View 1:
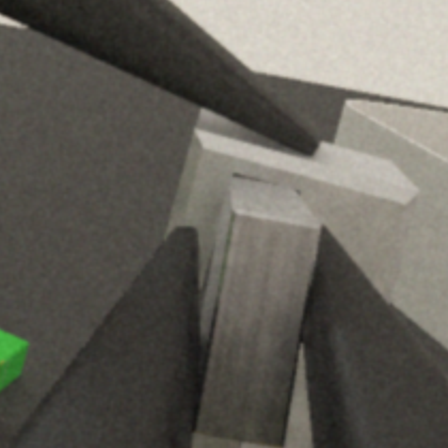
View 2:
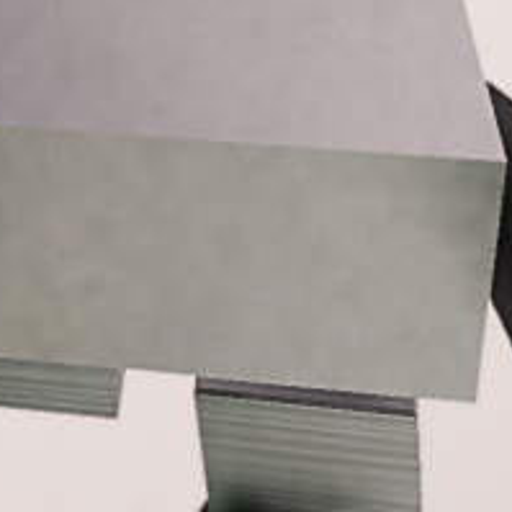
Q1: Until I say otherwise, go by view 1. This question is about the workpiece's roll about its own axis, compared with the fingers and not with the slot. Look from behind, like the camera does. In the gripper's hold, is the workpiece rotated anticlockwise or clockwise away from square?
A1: It's rotated clockwise by 11.2 degrees.

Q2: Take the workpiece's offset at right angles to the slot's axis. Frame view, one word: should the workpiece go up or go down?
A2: down

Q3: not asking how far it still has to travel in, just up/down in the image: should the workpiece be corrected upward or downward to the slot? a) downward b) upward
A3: a

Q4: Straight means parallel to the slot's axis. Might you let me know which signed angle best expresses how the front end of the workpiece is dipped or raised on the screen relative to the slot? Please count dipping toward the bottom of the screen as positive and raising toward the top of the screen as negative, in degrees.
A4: +5.5°

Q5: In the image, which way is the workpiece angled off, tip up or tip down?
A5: Tip down

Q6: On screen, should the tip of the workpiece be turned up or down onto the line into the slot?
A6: up

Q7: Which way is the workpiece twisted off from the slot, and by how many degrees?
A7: Counterclockwise, 4.9°

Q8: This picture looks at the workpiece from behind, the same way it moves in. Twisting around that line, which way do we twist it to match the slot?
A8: Clockwise.

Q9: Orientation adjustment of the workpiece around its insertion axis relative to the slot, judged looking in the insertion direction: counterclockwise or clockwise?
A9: clockwise
